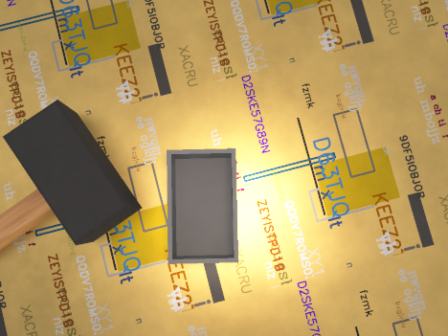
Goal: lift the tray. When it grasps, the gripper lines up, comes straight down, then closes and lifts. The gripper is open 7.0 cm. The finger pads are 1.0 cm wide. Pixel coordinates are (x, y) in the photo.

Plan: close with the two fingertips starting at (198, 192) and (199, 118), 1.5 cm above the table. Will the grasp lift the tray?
Yes
